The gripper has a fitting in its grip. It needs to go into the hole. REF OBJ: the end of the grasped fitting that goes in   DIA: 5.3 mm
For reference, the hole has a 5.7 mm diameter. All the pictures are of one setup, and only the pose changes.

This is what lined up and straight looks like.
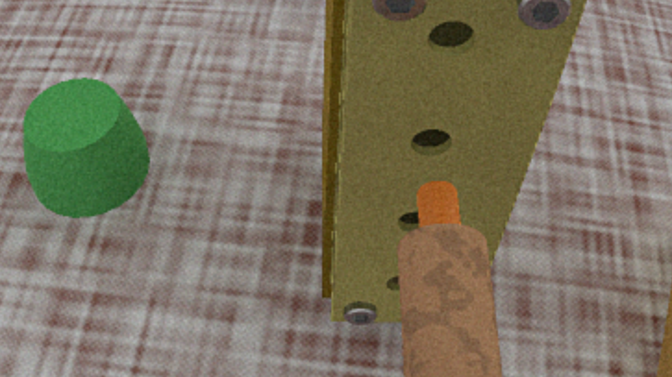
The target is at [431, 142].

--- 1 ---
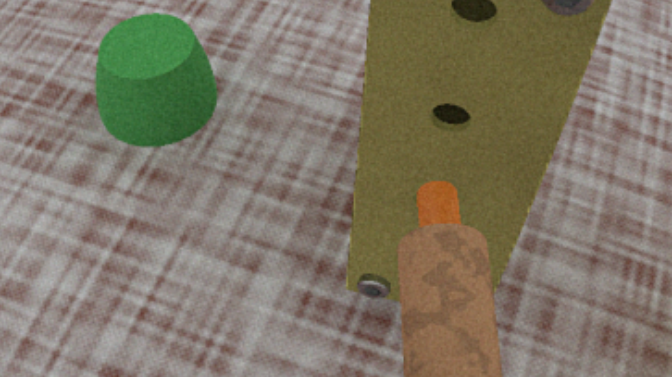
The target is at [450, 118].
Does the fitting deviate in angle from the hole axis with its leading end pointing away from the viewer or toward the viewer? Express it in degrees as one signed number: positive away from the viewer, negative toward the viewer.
0

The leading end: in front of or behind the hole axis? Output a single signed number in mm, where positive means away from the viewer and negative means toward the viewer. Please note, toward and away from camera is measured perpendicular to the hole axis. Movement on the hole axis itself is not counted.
3.0

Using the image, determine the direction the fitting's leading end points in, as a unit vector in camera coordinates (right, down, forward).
[0.01, -0.88, 0.47]

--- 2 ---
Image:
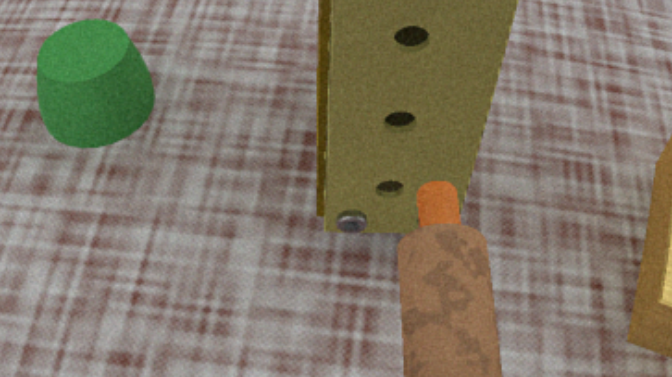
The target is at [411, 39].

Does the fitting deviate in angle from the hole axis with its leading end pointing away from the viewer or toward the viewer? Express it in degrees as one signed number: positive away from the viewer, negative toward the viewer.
0

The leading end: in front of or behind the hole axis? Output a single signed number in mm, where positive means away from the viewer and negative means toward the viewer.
0.9

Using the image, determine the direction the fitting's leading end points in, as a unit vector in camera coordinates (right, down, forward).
[0.01, -0.88, 0.47]

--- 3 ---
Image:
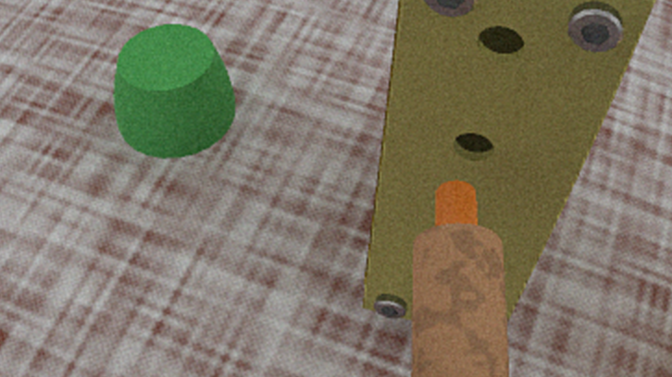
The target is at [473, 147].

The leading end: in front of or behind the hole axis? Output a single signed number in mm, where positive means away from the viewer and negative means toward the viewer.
0.7

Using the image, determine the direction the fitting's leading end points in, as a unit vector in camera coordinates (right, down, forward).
[0.07, -0.88, 0.47]

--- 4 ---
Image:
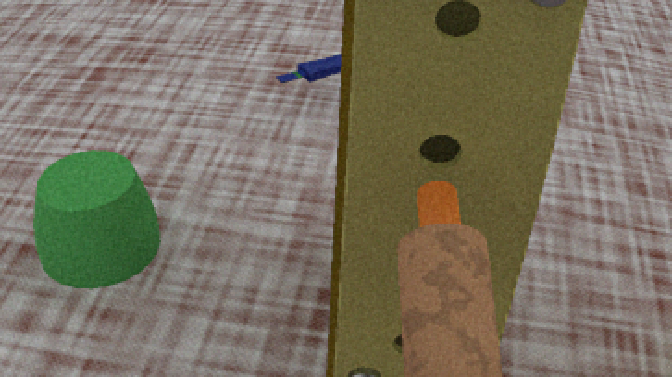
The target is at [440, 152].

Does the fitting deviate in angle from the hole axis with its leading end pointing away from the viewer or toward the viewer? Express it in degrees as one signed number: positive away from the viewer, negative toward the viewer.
-16

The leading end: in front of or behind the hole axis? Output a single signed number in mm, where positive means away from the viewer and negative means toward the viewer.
3.4

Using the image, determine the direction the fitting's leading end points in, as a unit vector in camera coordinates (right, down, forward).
[0.01, -0.88, 0.47]

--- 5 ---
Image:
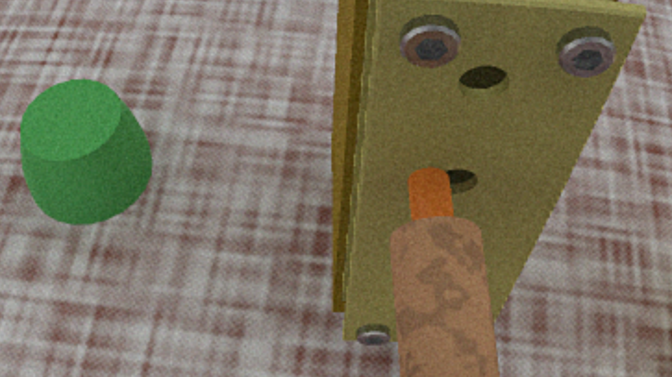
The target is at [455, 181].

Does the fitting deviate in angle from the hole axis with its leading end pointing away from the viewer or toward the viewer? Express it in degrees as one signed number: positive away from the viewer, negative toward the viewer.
-3

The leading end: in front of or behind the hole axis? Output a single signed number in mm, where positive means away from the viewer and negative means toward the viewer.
-1.8

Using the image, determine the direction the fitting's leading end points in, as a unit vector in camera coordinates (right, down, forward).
[-0.03, -0.92, 0.39]

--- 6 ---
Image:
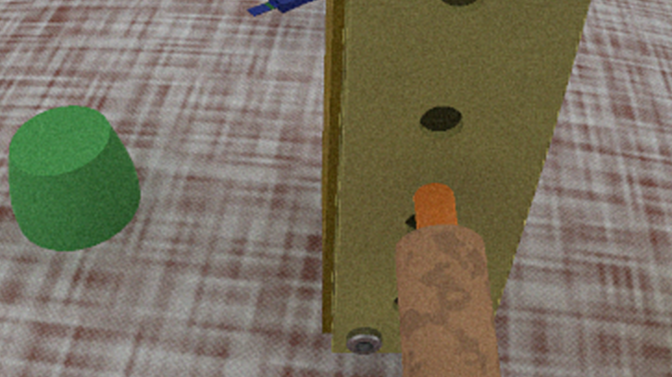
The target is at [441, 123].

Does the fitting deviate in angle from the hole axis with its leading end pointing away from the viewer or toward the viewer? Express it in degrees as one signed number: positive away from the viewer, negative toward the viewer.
-6

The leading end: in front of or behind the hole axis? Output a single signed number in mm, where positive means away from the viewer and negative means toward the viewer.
9.2

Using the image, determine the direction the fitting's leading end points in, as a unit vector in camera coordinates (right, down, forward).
[0.00, -0.87, 0.49]

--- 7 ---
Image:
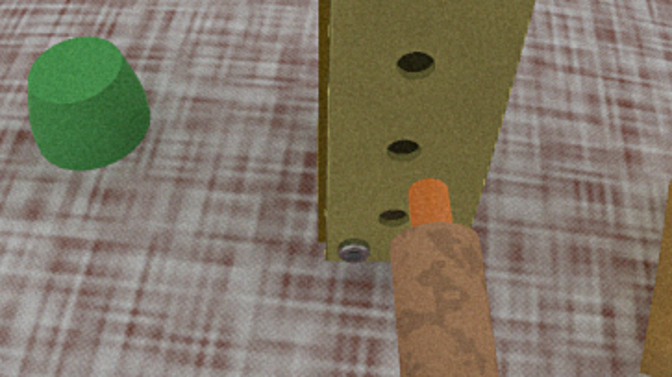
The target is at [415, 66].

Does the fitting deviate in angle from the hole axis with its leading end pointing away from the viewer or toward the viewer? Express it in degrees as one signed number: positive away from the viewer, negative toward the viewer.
-1

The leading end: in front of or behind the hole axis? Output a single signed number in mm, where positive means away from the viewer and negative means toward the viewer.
2.5

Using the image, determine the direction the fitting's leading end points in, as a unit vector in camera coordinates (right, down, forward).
[-0.02, -0.89, 0.46]
